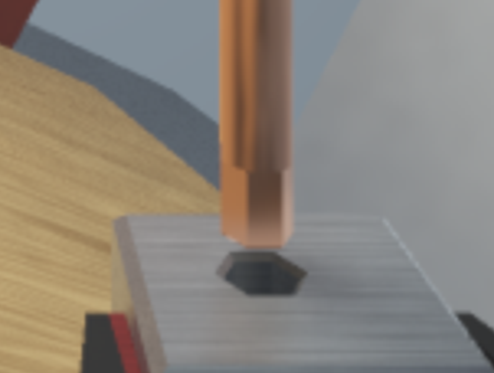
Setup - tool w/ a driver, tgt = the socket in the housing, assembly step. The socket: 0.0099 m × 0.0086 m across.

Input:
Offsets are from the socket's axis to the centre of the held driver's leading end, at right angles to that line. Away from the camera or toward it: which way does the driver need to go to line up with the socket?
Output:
toward
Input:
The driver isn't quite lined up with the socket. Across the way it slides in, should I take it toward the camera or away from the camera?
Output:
toward
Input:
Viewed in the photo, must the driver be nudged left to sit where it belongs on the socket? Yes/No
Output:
No
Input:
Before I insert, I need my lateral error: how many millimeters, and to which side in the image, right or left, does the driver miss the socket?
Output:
1 mm, left
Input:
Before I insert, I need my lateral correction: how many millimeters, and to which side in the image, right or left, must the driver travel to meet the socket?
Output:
1 mm, right
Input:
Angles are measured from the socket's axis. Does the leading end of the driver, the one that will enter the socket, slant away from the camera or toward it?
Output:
toward
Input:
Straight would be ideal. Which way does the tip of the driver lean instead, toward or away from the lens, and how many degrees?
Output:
Toward the lens, 4.5°
